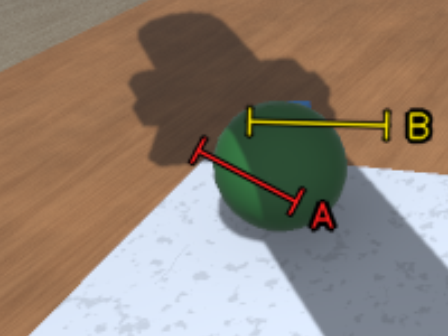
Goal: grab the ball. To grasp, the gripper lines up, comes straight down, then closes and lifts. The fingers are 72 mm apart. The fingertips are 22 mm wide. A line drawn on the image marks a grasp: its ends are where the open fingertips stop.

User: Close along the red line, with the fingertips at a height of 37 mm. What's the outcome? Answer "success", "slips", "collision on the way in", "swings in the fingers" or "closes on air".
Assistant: success
